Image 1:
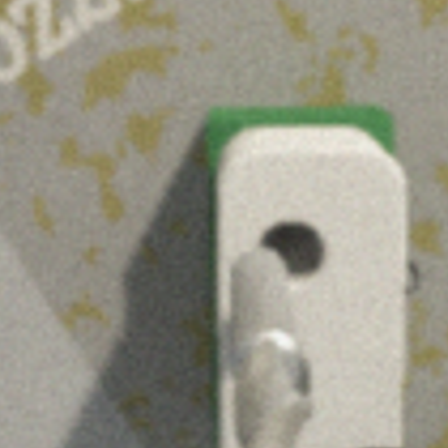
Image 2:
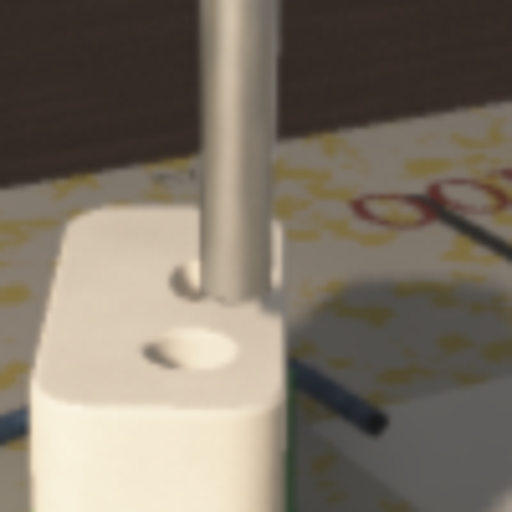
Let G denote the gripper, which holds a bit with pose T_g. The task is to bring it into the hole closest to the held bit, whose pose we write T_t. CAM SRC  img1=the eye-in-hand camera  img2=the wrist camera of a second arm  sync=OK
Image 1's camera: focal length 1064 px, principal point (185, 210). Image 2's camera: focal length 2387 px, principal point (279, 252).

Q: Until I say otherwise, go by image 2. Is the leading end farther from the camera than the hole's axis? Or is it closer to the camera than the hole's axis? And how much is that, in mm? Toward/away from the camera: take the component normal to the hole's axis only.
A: 1.2 mm farther
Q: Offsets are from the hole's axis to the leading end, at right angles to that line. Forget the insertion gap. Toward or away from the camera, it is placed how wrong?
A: Too far away from the camera
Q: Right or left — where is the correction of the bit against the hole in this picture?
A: Left
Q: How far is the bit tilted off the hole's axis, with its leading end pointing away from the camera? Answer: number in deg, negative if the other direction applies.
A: 0
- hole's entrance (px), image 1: (290, 254)
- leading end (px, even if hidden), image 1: (258, 274)
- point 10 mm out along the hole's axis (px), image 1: (294, 271)
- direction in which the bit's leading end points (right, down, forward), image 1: [0.04, -0.20, 0.98]
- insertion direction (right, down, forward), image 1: [0.04, -0.20, 0.98]
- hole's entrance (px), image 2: (189, 349)
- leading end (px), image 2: (235, 293)
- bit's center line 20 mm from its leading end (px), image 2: (238, 129)
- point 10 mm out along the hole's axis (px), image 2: (190, 269)
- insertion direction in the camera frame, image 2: [-0.02, 0.93, 0.37]
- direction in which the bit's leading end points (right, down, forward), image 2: [-0.02, 0.93, 0.37]
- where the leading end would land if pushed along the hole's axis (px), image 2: (234, 346)
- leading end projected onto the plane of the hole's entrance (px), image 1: (256, 263)
